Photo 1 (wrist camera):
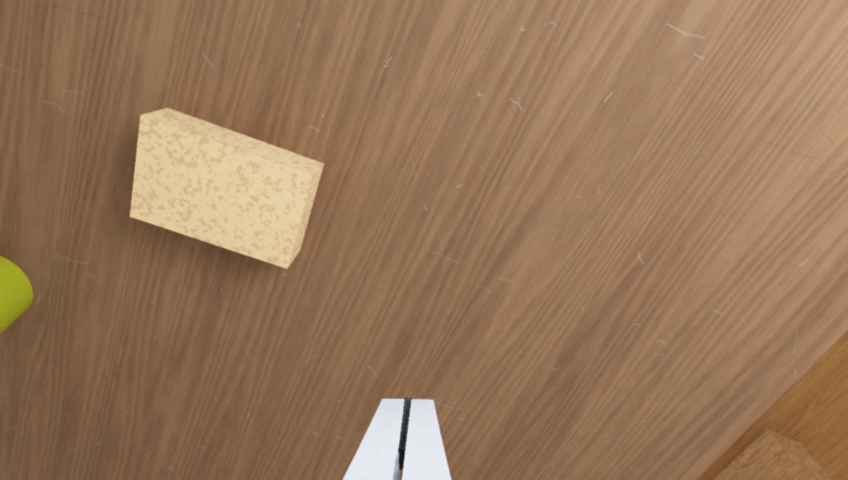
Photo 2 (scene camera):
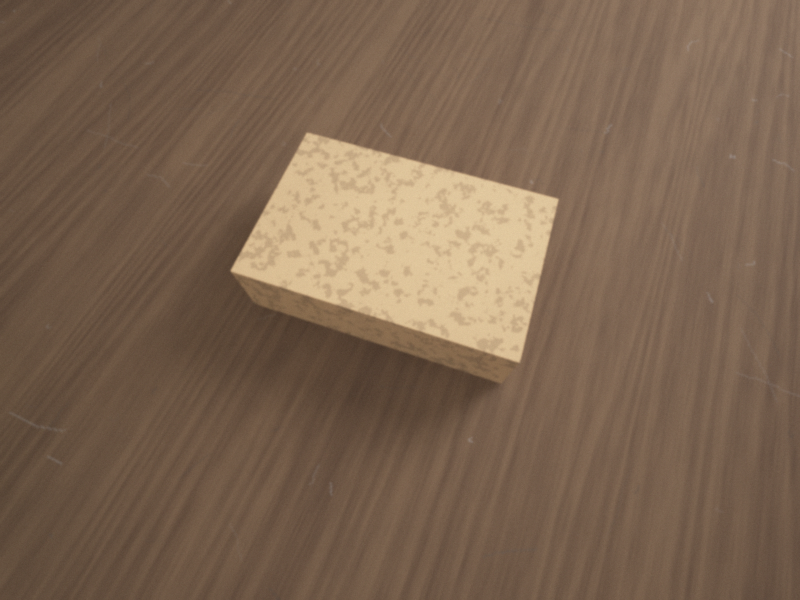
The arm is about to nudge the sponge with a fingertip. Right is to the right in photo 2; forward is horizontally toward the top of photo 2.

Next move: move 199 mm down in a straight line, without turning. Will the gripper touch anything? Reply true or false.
false
